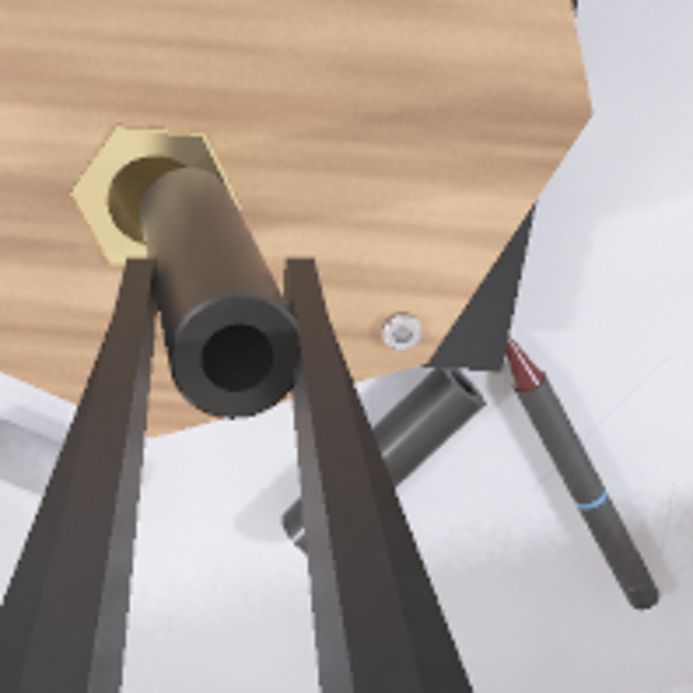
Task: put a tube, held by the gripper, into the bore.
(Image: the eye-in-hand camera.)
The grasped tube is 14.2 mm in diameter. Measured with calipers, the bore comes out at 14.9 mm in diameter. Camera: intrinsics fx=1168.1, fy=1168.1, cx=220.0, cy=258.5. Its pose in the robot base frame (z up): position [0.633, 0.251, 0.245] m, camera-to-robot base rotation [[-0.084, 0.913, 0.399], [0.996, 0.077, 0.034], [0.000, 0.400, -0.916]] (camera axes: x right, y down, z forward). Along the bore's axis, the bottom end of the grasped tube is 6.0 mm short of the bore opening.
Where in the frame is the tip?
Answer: (187, 214)

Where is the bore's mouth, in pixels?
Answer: (155, 201)

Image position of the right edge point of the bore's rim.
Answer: (203, 206)

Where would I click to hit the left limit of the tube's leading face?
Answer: (140, 210)

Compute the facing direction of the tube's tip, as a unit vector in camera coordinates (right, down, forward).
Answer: [-0.12, -0.30, 0.95]

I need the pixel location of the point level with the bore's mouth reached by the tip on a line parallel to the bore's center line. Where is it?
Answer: (188, 200)

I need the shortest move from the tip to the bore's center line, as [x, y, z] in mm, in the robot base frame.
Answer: [0.7, -5.1, 0.0]

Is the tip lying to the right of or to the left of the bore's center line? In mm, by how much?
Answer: 5.0 mm right

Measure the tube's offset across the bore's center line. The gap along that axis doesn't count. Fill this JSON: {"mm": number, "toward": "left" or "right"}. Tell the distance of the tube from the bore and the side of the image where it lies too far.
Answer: {"mm": 5.0, "toward": "right"}

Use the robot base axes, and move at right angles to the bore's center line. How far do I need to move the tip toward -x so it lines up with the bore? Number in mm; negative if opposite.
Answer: -0.7

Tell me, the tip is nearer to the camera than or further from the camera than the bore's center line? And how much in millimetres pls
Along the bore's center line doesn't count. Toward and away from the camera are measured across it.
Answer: 0.9 mm nearer

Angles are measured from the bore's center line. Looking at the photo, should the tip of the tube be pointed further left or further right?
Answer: It should be pointed further right.

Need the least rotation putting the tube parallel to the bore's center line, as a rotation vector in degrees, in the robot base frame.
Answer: [6, 7, 0]

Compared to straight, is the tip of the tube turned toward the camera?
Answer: No

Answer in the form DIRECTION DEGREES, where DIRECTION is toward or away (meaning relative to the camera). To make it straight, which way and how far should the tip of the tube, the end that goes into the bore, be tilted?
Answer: toward 7

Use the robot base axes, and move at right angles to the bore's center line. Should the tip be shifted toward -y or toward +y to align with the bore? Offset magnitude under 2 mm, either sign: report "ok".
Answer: -y
